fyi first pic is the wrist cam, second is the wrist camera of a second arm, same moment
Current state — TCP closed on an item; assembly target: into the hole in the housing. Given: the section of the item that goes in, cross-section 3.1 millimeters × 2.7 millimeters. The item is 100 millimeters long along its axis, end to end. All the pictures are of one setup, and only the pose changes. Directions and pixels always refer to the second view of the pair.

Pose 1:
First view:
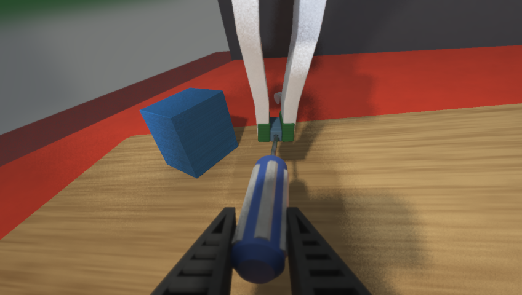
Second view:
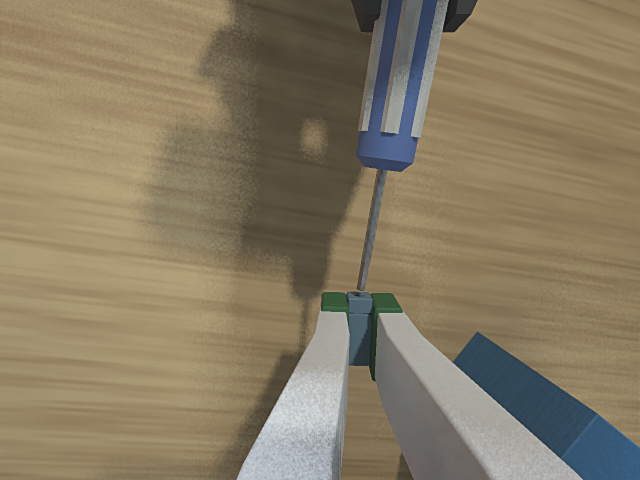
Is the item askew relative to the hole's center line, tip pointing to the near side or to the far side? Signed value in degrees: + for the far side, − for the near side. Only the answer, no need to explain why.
6
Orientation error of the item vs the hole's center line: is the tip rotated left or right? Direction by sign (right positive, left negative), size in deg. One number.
-8
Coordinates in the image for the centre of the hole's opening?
(359, 295)
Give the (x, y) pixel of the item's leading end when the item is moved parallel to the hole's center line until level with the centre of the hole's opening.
(360, 296)
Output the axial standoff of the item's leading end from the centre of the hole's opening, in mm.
2.4 mm

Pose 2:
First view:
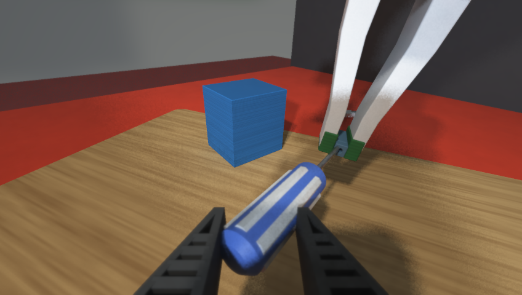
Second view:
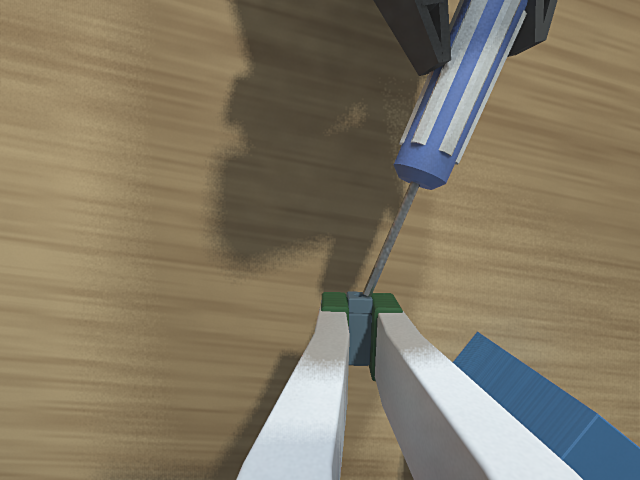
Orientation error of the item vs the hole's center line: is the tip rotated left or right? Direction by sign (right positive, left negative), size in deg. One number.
-21
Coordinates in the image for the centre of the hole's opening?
(359, 295)
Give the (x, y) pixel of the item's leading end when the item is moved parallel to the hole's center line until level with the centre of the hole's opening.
(366, 296)
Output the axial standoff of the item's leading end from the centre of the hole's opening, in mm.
0.6 mm

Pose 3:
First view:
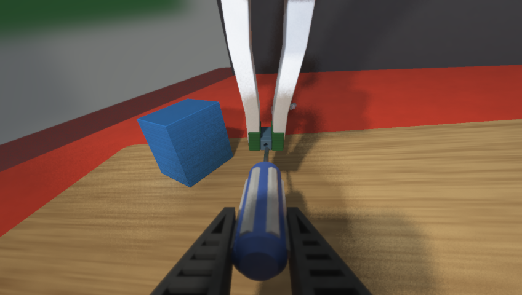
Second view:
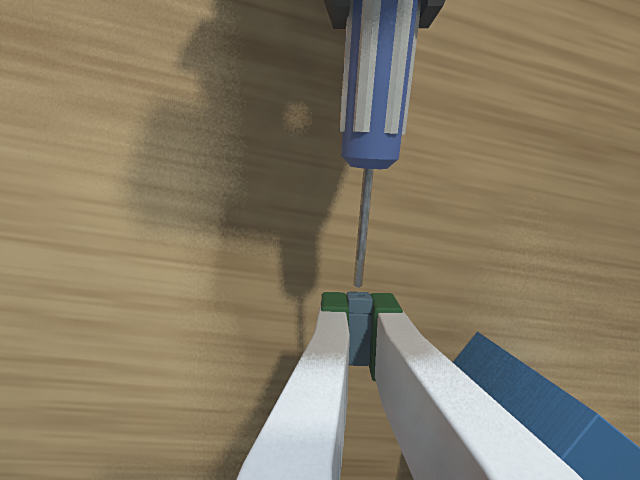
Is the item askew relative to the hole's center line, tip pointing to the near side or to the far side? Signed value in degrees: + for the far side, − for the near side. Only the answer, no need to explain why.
10
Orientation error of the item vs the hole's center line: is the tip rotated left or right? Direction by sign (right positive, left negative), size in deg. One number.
-3
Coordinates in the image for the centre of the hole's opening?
(359, 295)
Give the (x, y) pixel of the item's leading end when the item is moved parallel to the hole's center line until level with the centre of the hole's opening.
(357, 294)
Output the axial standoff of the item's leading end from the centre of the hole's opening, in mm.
3.0 mm

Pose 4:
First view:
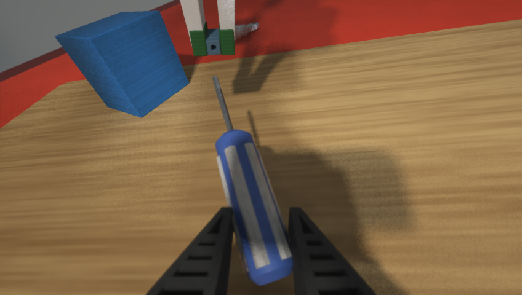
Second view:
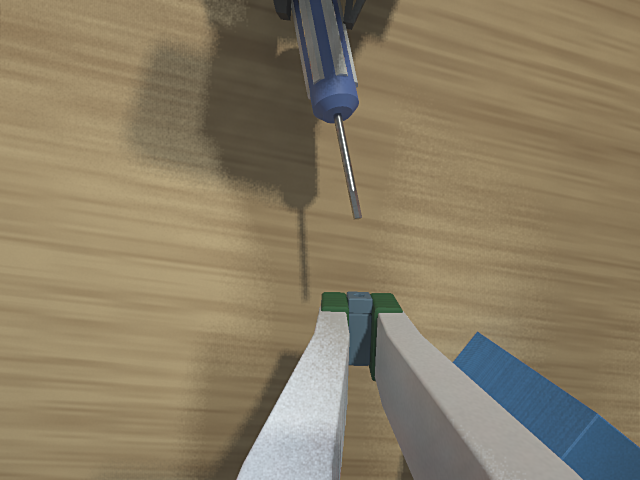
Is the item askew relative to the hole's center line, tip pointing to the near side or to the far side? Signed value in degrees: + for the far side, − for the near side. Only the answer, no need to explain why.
-15
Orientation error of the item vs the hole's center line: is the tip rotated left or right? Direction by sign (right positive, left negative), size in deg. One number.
13
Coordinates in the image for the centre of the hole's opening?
(359, 295)
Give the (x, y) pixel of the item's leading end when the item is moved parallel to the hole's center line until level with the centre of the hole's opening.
(355, 289)
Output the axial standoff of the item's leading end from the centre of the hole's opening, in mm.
25.8 mm

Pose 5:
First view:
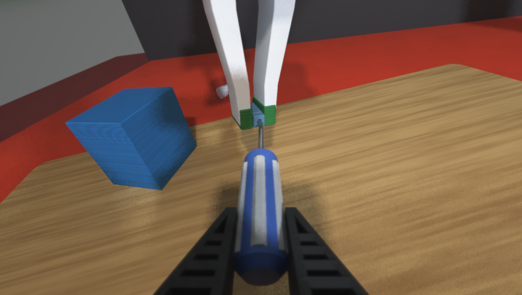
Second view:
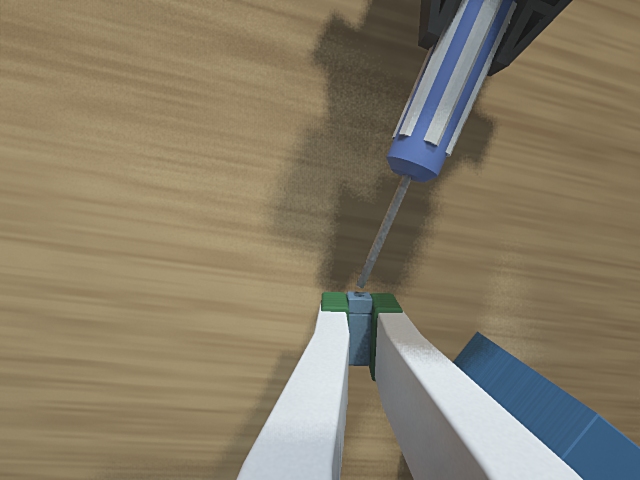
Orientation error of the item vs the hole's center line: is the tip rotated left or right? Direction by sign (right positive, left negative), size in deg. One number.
-21
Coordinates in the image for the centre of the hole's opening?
(359, 295)
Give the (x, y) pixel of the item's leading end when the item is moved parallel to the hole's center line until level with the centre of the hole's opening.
(359, 295)
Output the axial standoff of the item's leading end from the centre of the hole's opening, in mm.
3.1 mm

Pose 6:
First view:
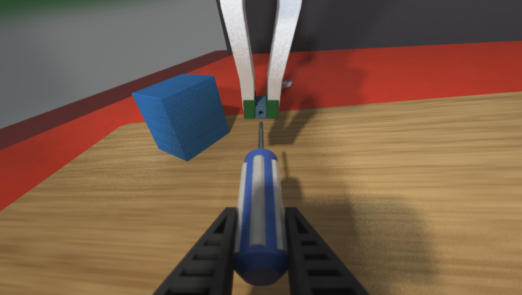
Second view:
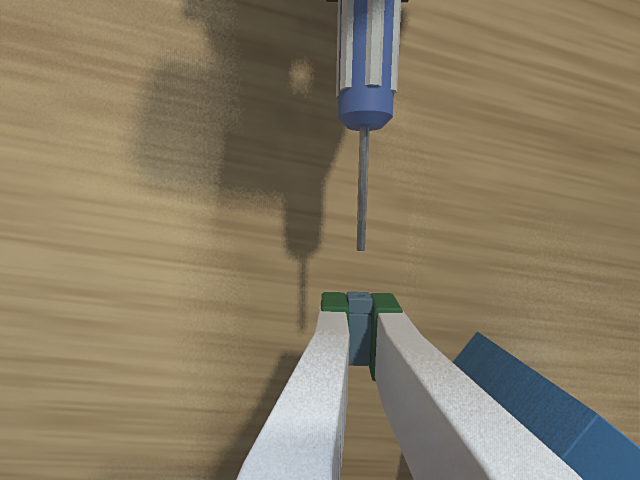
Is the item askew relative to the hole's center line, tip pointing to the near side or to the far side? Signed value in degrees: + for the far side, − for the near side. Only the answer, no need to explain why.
0
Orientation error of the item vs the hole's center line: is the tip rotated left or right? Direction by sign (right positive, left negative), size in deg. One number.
0
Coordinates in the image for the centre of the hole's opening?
(359, 295)
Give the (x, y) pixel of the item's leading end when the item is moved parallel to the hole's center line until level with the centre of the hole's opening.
(359, 295)
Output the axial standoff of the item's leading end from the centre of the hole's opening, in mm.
15.5 mm
